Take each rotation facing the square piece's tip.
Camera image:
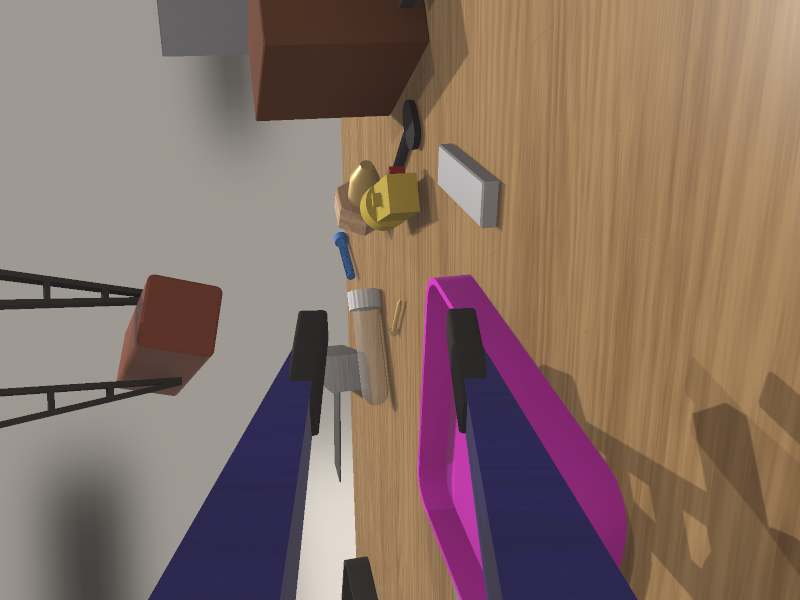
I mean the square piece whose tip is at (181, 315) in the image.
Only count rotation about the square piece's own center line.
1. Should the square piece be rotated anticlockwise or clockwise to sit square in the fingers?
anticlockwise
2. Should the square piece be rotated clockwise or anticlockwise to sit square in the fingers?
anticlockwise
